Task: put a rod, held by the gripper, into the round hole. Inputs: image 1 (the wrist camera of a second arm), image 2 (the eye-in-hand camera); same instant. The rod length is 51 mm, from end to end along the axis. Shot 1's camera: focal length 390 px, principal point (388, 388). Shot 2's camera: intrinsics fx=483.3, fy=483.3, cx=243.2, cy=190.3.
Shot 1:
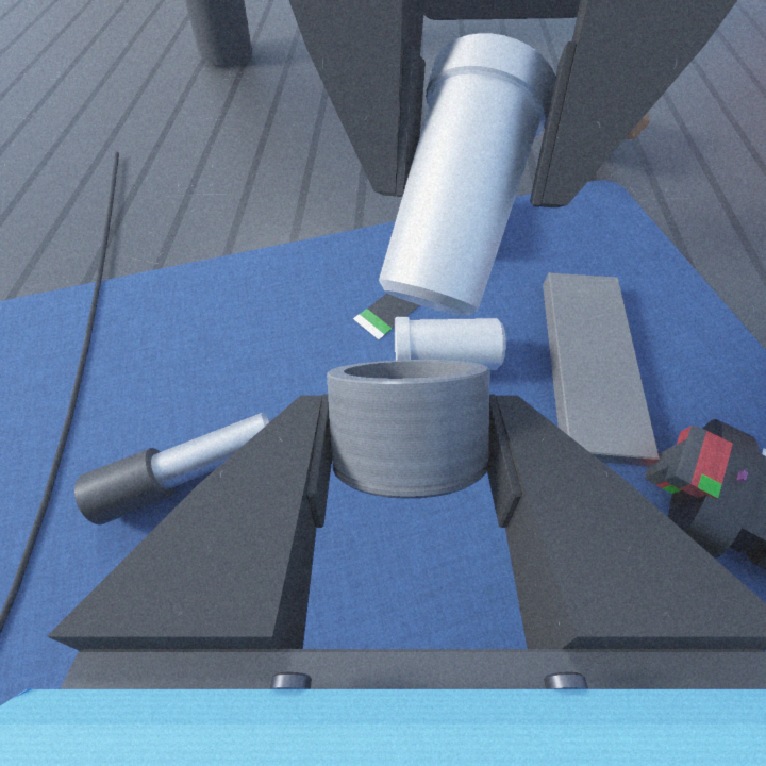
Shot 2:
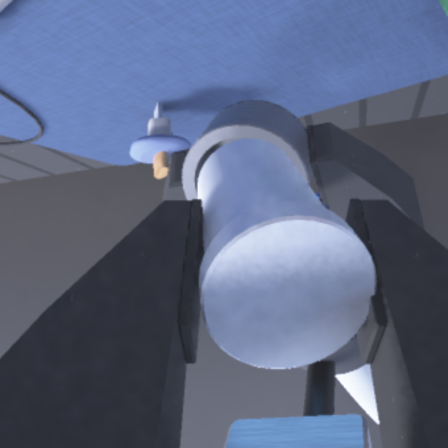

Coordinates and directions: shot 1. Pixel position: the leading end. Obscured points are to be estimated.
(425, 303)

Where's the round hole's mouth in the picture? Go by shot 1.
(407, 368)

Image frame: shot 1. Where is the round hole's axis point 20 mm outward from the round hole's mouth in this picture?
(405, 280)

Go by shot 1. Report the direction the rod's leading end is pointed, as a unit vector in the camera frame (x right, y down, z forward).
[-0.29, 0.95, 0.15]

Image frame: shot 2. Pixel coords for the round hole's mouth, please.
(244, 185)

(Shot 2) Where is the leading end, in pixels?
(246, 184)

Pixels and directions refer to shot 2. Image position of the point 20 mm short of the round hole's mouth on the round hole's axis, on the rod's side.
(230, 220)

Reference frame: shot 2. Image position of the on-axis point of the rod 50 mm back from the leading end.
(289, 295)

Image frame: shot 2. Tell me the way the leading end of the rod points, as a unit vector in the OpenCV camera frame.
[-0.13, -0.36, 0.92]

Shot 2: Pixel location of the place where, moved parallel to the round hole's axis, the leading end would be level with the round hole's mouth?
(256, 160)

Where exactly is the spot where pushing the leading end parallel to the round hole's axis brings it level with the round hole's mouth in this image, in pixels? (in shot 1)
(426, 364)

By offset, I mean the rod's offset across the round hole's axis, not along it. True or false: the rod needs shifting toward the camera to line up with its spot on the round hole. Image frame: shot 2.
False

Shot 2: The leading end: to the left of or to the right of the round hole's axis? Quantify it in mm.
right, 0.5 mm

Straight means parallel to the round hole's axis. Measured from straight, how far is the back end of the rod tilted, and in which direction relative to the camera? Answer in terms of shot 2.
12°, toward the camera
